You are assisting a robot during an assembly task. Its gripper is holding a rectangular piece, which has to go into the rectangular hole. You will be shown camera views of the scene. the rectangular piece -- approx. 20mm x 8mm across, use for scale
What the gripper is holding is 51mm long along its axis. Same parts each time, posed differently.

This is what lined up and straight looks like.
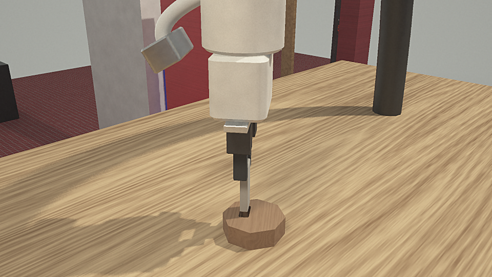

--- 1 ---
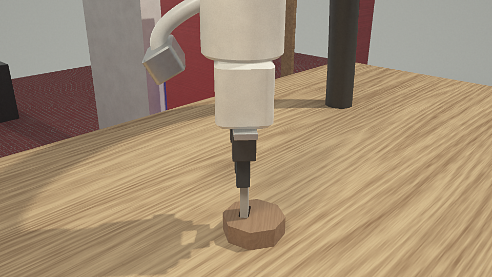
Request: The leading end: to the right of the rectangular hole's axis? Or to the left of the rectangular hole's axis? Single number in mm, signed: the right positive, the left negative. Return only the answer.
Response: 0
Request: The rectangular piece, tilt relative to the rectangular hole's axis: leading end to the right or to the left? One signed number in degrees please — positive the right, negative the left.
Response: 0
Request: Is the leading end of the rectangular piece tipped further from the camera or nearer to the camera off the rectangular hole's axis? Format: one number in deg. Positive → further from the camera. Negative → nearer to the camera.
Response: 0
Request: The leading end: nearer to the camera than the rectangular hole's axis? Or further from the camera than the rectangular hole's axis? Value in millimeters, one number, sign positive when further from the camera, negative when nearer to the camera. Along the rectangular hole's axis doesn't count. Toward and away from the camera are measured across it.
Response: -4
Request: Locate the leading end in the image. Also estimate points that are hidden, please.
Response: x=244, y=213
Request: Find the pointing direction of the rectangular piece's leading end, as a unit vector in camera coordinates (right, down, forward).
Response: [-0.01, 0.92, 0.39]
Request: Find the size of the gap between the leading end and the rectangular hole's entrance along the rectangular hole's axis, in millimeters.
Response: 0 mm

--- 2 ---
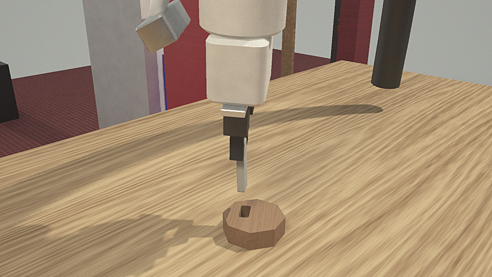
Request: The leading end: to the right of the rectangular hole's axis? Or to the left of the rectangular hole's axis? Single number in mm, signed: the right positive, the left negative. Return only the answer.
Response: -3
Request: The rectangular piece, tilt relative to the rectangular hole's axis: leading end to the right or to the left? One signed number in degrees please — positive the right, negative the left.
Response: 2
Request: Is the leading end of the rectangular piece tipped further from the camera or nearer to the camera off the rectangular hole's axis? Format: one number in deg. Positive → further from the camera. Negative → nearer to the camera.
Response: -8
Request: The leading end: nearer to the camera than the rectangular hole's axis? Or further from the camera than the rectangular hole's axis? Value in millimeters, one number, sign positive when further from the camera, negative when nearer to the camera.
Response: 0
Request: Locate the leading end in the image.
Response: x=242, y=189
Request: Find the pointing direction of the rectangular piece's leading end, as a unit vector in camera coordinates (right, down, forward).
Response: [0.02, 0.97, 0.25]
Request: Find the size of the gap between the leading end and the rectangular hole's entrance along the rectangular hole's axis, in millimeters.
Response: 26 mm

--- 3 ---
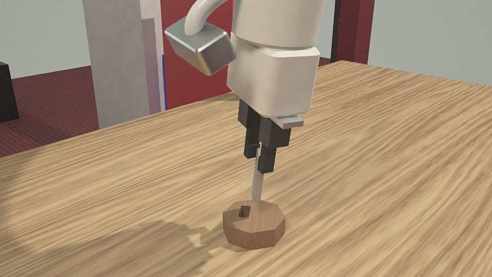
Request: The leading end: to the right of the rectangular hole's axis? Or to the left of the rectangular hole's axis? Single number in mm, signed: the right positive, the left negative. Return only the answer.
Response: 11
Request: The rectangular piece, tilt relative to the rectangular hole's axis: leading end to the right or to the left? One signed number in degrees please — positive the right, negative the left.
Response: -5
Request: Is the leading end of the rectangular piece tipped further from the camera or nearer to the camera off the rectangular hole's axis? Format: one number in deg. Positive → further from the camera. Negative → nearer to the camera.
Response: 5
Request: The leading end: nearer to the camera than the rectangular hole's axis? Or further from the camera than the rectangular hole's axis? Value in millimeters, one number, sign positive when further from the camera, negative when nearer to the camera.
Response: -1
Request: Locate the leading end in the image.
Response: x=255, y=196
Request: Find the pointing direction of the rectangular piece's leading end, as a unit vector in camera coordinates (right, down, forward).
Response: [-0.10, 0.88, 0.46]
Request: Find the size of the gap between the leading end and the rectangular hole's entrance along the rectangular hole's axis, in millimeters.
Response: 17 mm
